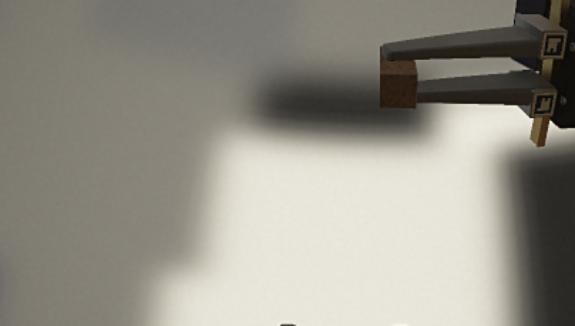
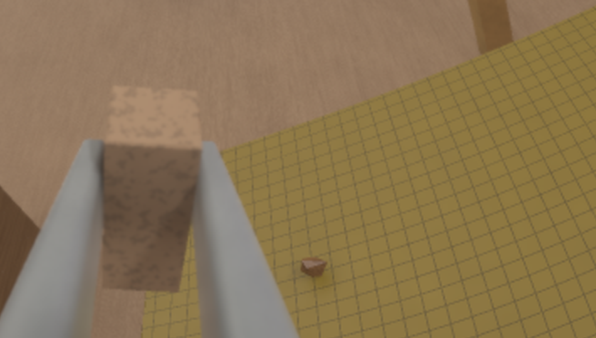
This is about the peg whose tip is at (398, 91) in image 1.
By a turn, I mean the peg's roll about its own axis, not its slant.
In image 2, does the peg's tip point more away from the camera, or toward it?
Away
